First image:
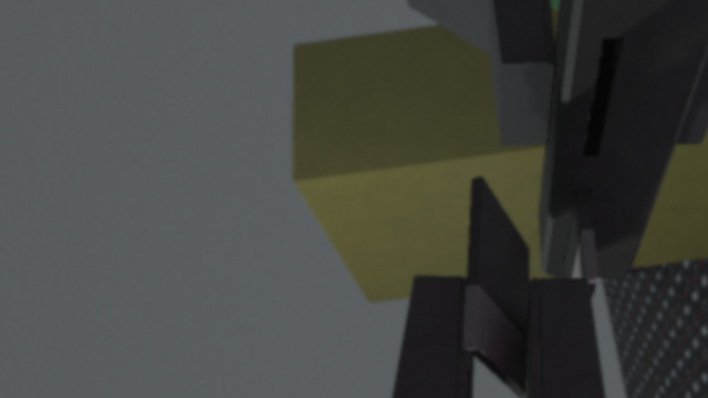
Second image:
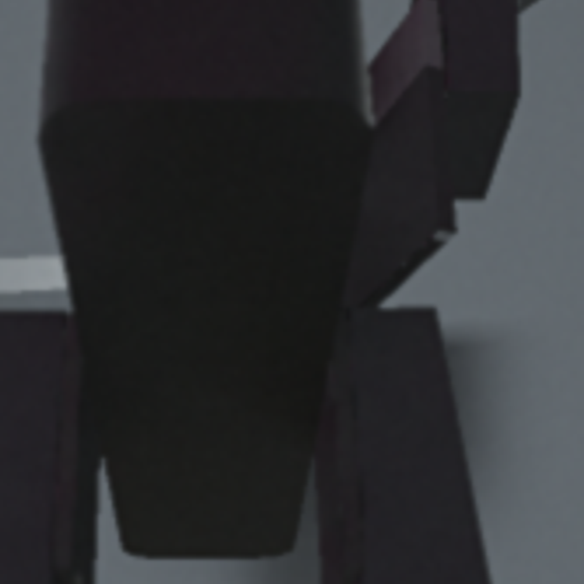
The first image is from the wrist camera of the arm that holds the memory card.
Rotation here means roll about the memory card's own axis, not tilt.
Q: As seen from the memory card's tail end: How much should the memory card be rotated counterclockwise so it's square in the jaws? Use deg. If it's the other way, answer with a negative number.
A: -22
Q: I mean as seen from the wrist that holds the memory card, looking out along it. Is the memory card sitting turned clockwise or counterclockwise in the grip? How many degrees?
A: Counterclockwise, 22°
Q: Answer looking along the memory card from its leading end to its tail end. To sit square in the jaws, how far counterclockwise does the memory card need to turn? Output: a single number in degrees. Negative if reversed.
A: +22
